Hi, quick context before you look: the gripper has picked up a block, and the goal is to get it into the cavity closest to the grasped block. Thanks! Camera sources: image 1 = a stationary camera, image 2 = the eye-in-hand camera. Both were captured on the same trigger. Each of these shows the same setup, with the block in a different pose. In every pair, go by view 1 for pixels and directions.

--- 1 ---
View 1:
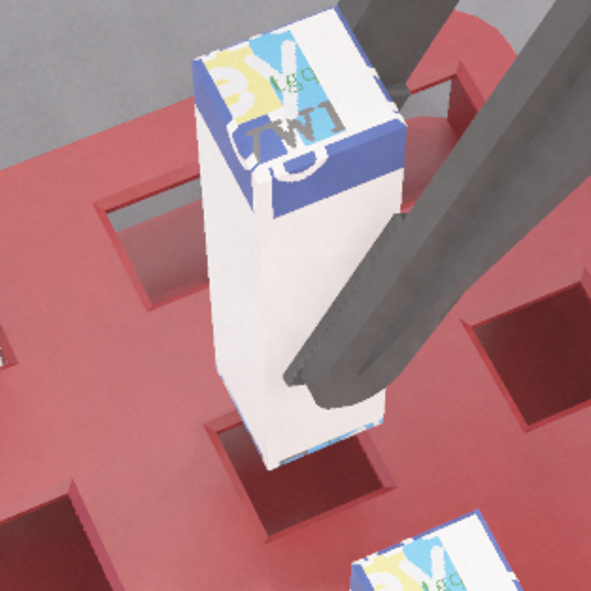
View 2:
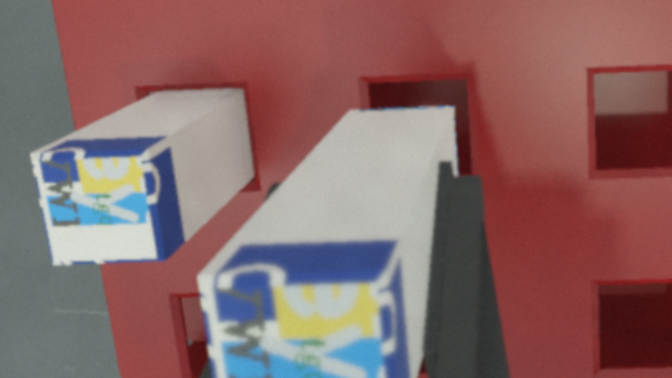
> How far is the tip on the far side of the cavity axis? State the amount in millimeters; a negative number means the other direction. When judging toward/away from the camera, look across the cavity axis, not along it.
0.0

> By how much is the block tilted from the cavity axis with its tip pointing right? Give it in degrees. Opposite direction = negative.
0
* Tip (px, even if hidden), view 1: (299, 398)
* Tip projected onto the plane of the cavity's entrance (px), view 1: (299, 455)
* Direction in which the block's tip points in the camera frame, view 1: [0.00, 0.39, 0.92]

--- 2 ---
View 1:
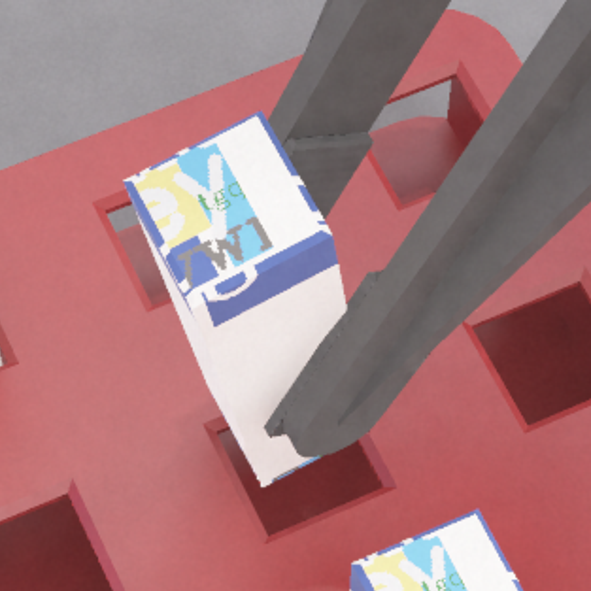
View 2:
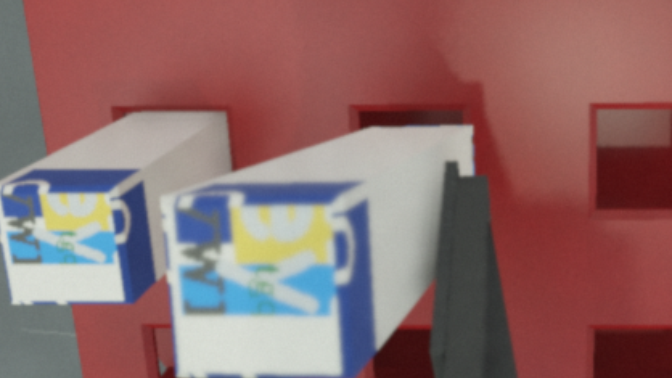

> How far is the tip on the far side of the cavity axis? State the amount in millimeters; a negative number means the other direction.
+3.2

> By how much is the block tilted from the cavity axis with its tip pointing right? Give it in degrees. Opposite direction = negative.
+5
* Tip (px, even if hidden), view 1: (289, 410)
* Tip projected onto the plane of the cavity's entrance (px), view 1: (289, 436)
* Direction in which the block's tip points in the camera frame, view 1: [0.09, 0.24, 0.97]

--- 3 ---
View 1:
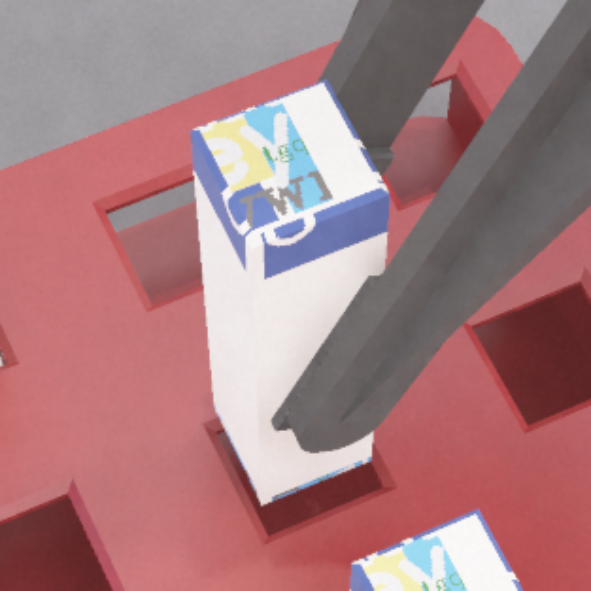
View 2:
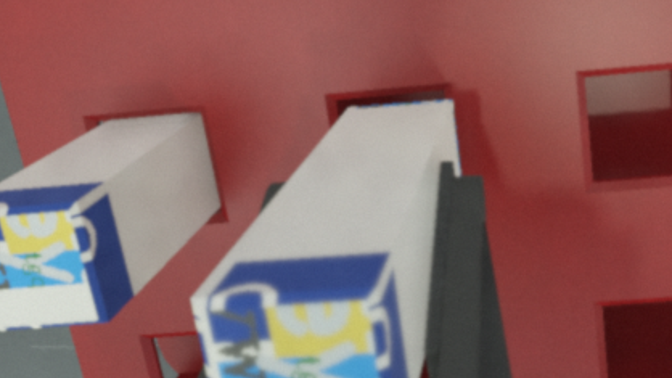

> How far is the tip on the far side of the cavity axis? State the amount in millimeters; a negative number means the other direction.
+2.2

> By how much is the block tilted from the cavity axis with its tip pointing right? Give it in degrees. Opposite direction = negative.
0
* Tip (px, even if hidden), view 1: (292, 436)
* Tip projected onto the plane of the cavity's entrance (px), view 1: (292, 442)
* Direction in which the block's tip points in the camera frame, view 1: [0.00, 0.39, 0.92]

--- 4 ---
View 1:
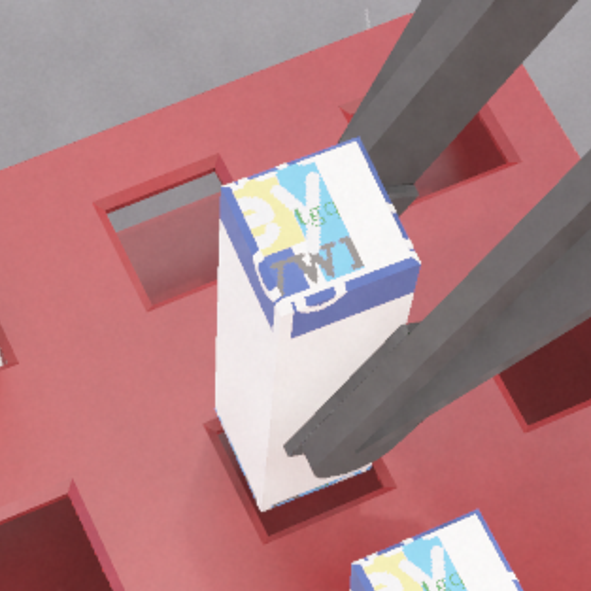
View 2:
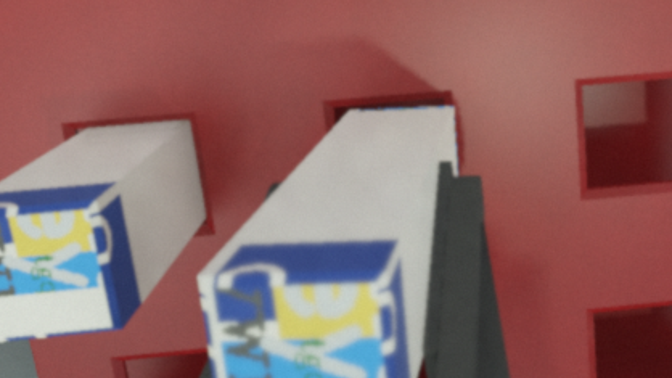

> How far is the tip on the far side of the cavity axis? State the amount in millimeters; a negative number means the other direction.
+2.0

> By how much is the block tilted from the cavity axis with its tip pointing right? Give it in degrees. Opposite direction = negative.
-3
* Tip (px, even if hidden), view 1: (291, 440)
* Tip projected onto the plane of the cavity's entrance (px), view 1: (292, 444)
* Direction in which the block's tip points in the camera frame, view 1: [-0.05, 0.29, 0.96]
